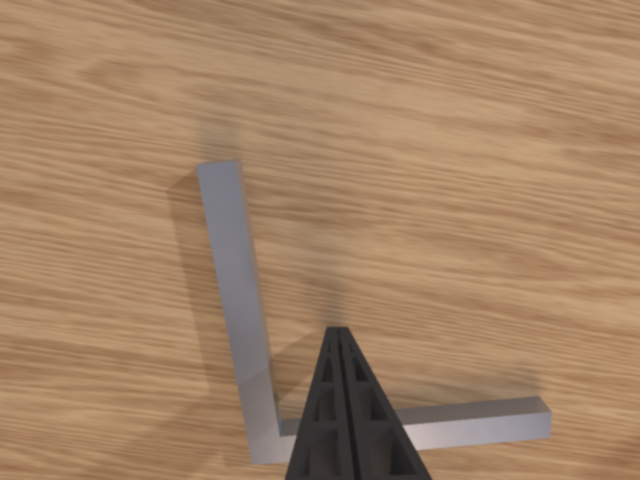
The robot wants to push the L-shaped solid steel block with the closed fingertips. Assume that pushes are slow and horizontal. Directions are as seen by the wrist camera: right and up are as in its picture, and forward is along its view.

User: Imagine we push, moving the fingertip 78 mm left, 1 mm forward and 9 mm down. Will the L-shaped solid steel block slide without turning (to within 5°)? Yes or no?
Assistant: No

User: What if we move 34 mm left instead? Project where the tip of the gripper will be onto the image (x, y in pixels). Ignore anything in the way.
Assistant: (261, 339)

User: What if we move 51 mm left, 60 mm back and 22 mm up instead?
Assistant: (169, 315)
